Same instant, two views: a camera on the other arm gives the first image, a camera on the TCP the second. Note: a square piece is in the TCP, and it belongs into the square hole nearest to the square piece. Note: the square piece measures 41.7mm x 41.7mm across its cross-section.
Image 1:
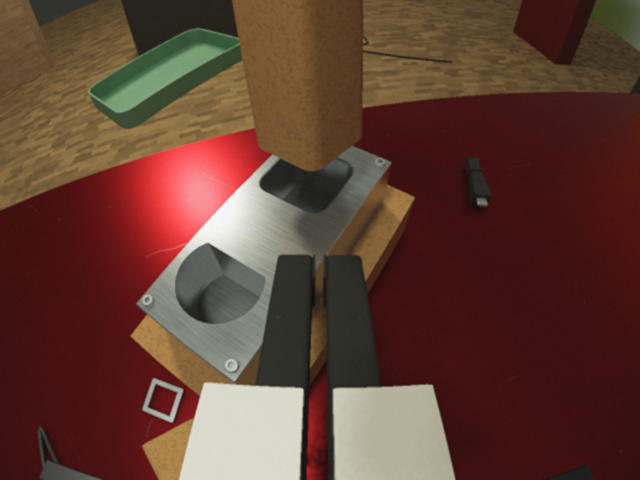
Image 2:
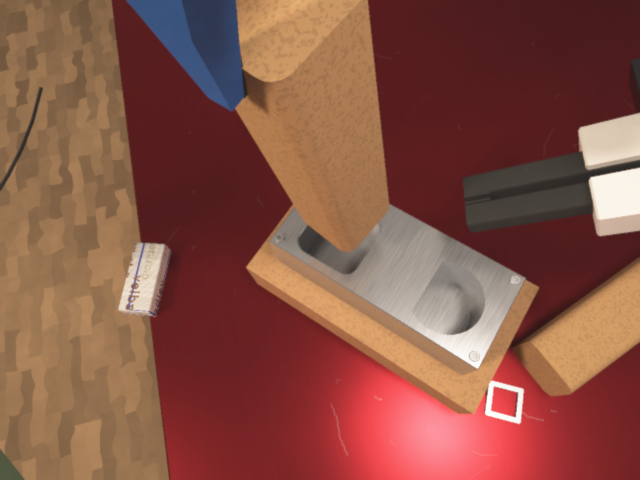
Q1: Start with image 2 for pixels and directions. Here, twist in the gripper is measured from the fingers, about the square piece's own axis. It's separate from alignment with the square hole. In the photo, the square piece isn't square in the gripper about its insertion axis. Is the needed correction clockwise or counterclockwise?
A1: Counterclockwise
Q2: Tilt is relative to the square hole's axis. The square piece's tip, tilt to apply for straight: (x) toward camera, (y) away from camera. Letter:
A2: x
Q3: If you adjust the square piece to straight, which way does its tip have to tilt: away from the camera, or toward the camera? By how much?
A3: Toward the camera, 2.3 degrees
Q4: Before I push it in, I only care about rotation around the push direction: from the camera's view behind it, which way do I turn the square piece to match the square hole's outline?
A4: Counterclockwise
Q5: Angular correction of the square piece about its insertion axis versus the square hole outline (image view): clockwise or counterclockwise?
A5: counterclockwise
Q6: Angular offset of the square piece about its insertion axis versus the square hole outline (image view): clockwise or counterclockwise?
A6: clockwise
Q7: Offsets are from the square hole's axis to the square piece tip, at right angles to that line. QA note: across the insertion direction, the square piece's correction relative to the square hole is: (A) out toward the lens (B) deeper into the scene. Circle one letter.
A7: A
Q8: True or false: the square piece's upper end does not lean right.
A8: true
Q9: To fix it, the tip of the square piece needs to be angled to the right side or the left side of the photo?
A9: It needs to be angled to the left side.
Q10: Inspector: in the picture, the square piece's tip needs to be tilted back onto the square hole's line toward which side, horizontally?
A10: Left
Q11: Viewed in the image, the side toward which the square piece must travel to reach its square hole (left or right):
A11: Left
